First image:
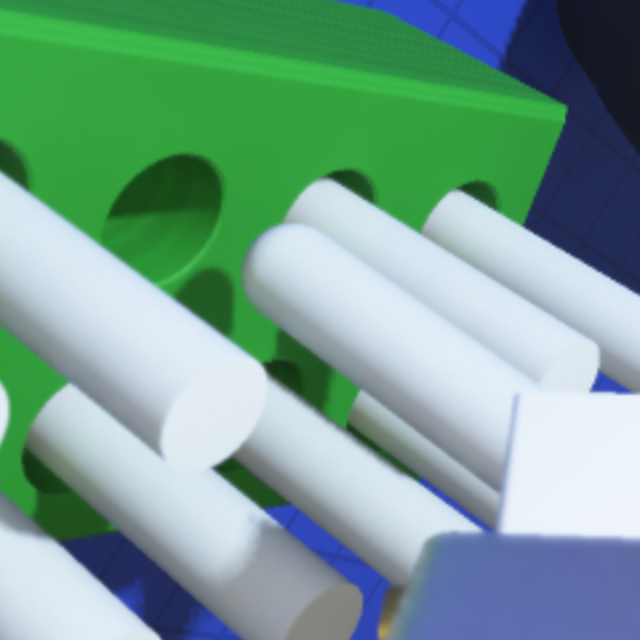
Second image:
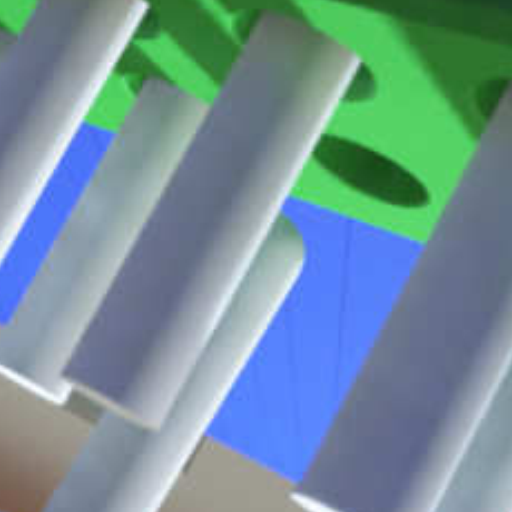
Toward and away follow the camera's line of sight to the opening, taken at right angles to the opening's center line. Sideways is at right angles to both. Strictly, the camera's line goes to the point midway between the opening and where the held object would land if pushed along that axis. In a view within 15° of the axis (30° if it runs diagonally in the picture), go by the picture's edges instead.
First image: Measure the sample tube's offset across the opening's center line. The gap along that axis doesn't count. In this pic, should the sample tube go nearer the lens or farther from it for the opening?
Nearer

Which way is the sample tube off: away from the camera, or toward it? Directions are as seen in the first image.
away

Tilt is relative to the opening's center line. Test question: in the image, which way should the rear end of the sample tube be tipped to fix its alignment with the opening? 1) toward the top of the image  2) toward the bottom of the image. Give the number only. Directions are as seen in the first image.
1

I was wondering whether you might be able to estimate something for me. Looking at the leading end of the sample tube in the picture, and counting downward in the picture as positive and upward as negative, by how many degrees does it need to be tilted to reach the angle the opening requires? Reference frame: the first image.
+2°

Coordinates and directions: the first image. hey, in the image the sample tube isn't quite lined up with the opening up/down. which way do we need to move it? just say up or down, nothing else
down

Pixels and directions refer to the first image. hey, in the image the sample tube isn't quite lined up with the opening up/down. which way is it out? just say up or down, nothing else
up

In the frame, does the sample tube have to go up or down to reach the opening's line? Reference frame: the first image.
It has to go down in the frame.

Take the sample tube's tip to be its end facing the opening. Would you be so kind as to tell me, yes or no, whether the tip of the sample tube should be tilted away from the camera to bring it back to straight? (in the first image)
Yes
